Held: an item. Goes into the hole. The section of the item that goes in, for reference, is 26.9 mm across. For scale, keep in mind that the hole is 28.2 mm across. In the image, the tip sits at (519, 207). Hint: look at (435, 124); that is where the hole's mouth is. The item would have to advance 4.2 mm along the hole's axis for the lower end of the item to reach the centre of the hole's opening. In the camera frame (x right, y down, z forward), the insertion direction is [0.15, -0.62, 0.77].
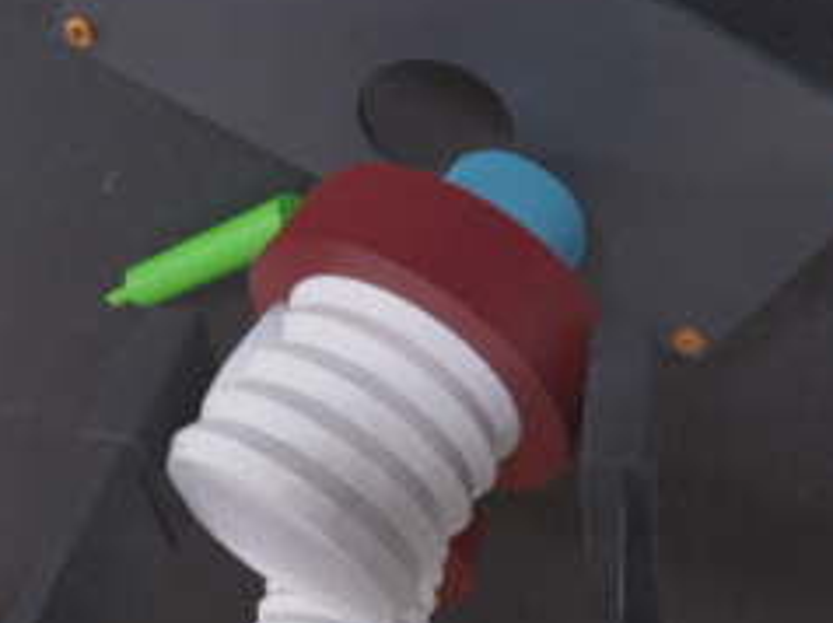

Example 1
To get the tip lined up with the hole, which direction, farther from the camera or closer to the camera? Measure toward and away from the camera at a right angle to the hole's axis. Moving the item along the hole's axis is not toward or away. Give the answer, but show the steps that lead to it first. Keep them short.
Tip at (519, 207), hole at (435, 124)
Gap along the axis ≈ 4.2 mm
Pushed straight in, it lands at (524, 191)
Its miss has a component of 34.3 px farther from the camera
Scale that way ≈ 4.09 px/mm
Offset = 34.3 / 4.09 = 8.4 mm
Answer: Closer
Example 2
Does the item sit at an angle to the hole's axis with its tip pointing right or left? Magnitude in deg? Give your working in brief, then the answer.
Tip at (519, 207)
50 mm back along its center line: (365, 423)
If it were straight, that would be at (452, 443)
The difference has a component of 88.1 px left
At about 6.75 px/mm, that's 88.1 / 6.75 = 13.1 mm
Its back end leans asin(13.1 / 50) = 15° that way, so its tip points right
Answer: 15 deg right
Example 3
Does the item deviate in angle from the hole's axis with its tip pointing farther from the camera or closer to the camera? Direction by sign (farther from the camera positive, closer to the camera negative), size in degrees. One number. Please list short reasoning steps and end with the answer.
If it were straight, the item would be seen about 46° from end-on
It's seen about 54° from end-on
Its back end leans 54 - 46 = 8° farther from the camera, so its tip points closer to the camera
Answer: -8
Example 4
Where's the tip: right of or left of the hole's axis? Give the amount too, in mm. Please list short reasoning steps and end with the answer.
Tip at (519, 207), hole at (435, 124)
Gap along the axis ≈ 4.2 mm
Pushed straight in, it lands at (524, 191)
Its miss has a component of 105.9 px right
Scale that way ≈ 5.71 px/mm
Offset = 105.9 / 5.71 = 18.5 mm
Answer: 18.5 mm right
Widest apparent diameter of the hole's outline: 163 px
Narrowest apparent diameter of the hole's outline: 118 px
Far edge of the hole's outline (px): (419, 178)
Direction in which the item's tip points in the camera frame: [0.42, -0.60, 0.68]
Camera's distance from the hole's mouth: 19.5 cm
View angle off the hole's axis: 43 deg
